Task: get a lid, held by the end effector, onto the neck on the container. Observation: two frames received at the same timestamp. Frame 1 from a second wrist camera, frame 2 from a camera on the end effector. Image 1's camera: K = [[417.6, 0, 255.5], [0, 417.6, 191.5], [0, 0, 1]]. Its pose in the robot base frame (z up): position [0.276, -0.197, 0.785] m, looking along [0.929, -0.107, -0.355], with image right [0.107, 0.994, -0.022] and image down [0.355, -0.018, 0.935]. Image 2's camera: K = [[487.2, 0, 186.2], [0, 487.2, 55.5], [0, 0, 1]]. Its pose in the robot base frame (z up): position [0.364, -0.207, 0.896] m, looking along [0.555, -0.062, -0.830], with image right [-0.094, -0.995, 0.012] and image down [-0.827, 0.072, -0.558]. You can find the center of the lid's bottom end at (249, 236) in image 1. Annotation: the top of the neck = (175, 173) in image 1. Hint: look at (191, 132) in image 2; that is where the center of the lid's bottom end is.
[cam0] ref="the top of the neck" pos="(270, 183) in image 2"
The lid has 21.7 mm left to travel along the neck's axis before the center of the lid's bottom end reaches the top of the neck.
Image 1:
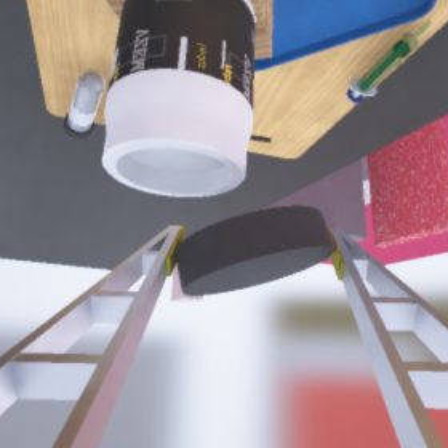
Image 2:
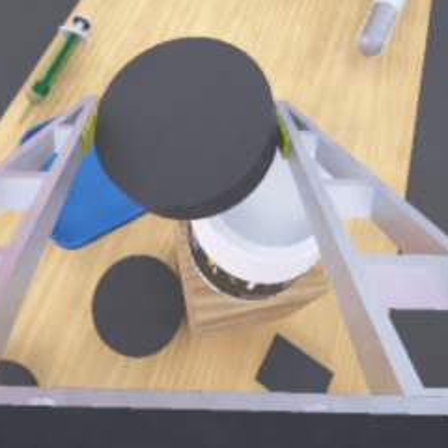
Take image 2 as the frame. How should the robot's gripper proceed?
Swing the lid's rear end 15 deg right and 4 deg farther from the camera, pivoting on its leading end. Move the lid 30.9 mm right and 2.2 mm closer to the camera. Then guide it straight on.
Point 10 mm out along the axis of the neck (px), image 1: (173, 198)
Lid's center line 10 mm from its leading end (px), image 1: (256, 260)
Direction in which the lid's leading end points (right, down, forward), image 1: [-0.25, -0.90, 0.35]
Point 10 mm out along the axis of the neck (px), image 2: (274, 174)
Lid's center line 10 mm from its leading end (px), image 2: (184, 120)
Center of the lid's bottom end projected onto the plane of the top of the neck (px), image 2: (190, 157)
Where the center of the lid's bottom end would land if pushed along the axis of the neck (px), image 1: (251, 184)

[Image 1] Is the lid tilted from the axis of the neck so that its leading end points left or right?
Left

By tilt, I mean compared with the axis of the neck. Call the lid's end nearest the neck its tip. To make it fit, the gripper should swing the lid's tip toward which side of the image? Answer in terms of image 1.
Right
